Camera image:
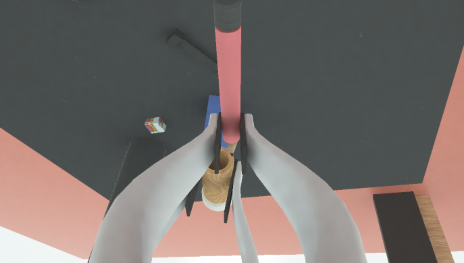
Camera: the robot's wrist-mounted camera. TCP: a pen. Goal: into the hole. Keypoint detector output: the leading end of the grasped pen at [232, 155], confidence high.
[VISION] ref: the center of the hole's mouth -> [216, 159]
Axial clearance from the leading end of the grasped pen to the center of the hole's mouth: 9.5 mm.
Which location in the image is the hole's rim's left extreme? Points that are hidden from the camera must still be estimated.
[204, 159]
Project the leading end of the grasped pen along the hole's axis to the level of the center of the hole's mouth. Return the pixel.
[231, 163]
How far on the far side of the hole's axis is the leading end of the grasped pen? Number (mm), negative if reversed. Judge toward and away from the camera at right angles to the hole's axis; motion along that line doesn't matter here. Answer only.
-3
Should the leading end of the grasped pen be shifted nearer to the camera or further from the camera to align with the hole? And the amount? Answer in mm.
Further, 3 mm
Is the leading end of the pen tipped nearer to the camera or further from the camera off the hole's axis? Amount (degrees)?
Further, 3°
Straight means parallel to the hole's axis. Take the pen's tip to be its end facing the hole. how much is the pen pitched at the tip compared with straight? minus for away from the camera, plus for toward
-3°
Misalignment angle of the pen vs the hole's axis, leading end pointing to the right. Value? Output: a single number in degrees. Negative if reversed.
2
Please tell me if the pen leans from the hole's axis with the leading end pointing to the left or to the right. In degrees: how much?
Right, 2°
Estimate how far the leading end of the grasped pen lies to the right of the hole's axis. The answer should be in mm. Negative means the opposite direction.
10
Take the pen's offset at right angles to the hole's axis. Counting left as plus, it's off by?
-10 mm
